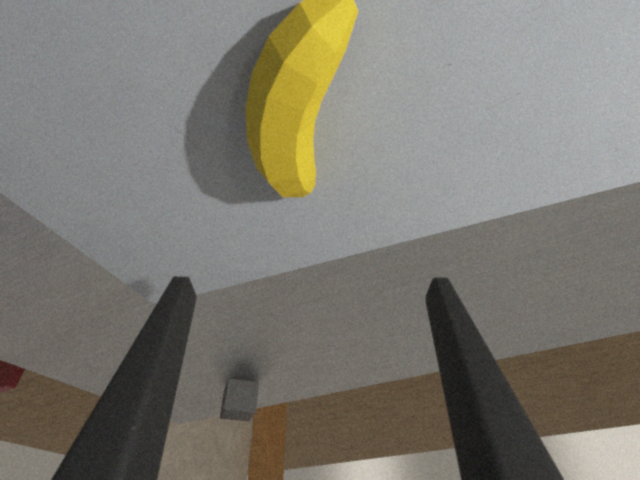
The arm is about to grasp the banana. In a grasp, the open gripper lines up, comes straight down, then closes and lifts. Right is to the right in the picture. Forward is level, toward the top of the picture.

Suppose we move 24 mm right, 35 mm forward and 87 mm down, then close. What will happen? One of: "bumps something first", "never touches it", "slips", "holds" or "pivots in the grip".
bumps something first
